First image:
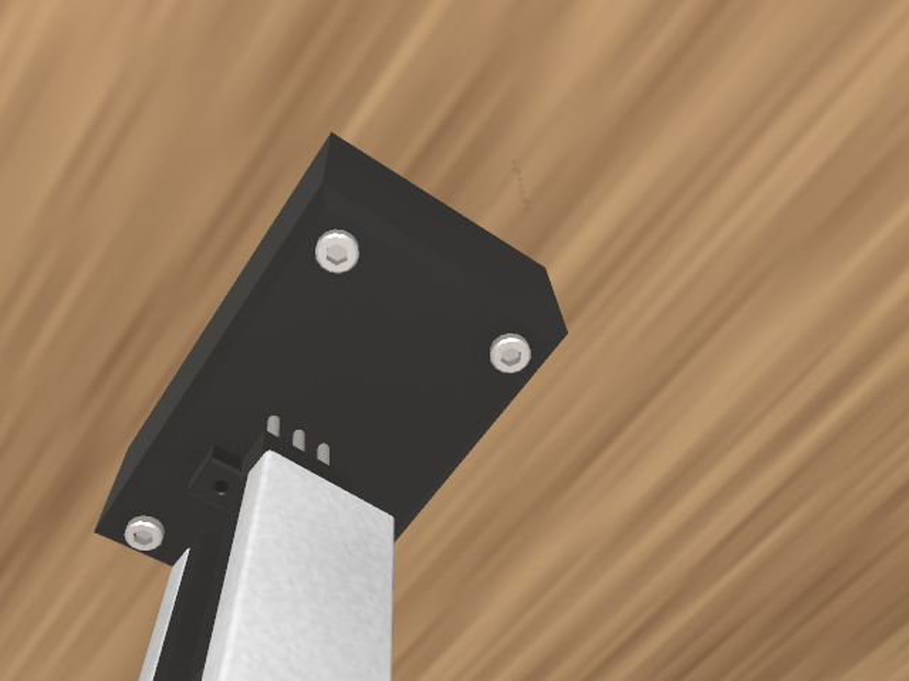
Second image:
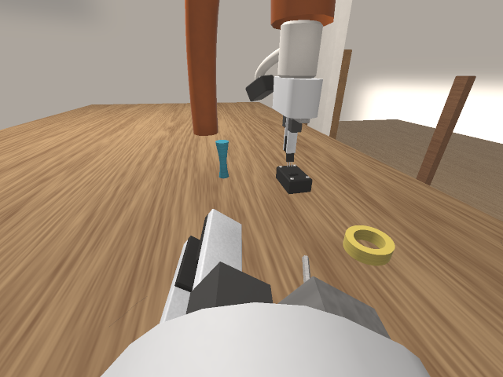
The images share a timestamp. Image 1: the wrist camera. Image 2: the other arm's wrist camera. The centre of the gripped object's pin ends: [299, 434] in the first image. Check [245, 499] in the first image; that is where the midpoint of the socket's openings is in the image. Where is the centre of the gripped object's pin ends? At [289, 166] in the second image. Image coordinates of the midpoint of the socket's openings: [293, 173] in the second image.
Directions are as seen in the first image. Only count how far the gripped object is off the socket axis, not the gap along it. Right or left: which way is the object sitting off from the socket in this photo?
right
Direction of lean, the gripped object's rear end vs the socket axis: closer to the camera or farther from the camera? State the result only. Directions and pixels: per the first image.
Closer
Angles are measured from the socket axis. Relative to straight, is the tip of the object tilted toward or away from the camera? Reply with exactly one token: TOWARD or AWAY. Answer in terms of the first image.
AWAY
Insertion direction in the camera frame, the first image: [-0.06, -0.48, 0.88]
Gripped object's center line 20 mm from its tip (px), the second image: [290, 154]
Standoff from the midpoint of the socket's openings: 5.0 mm
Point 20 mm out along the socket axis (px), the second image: [294, 160]
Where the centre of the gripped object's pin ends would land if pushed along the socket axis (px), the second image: [289, 169]
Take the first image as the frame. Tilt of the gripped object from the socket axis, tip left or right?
Left
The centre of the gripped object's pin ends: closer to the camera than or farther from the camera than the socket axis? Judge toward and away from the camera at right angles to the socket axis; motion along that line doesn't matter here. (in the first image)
Closer
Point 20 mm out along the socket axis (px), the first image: [222, 609]
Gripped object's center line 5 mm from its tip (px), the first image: [298, 455]
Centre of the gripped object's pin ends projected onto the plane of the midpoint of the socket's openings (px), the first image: [302, 412]
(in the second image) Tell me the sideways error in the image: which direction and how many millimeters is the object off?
Left, 7.0 mm
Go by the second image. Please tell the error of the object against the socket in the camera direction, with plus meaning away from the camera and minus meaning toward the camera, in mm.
+13.9 mm
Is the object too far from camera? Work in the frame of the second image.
Yes
